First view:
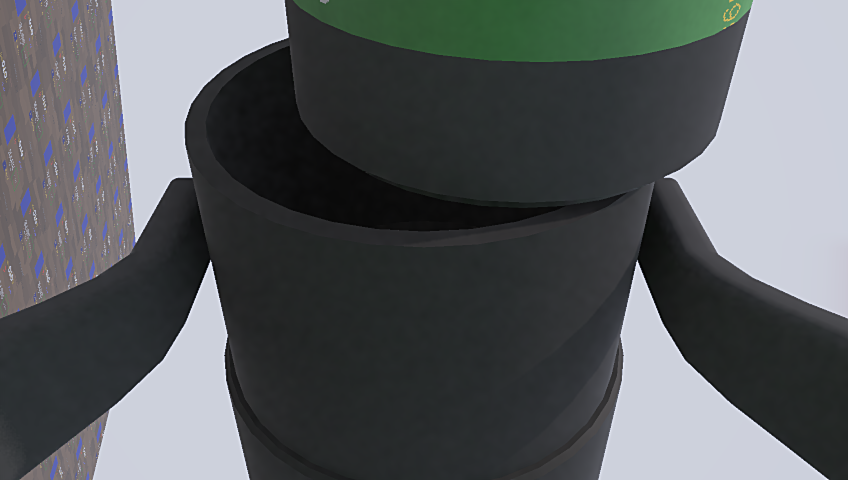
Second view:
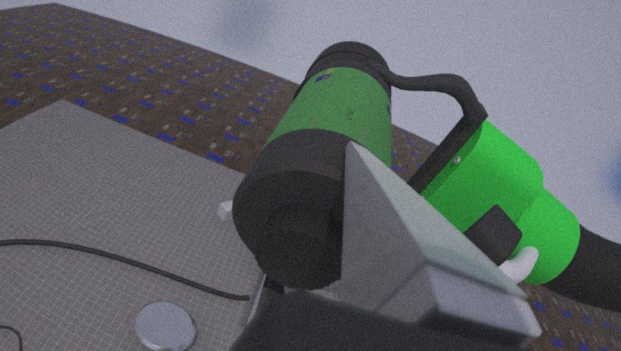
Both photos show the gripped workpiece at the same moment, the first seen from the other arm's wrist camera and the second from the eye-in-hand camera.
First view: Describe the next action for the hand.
Move the gripped workpiece 9 mm to the left and 1 mm toward the viewer. Then guide it straight in.

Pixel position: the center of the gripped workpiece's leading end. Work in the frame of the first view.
(503, 100)

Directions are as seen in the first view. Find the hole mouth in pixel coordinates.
(423, 103)

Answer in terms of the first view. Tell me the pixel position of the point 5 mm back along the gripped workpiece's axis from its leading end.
(506, 61)

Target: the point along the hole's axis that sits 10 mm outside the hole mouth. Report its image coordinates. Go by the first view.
(423, 21)

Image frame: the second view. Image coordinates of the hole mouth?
(339, 115)

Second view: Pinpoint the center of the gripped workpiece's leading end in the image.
(346, 101)

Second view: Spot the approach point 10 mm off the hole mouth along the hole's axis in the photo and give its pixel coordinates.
(336, 122)

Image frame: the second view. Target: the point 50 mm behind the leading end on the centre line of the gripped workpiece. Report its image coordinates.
(333, 145)

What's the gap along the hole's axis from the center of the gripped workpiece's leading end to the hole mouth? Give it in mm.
0 mm

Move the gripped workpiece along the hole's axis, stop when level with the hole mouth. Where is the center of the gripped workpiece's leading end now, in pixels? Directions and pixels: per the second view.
(346, 101)

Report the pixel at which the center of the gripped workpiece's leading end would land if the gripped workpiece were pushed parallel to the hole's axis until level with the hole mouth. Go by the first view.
(503, 101)
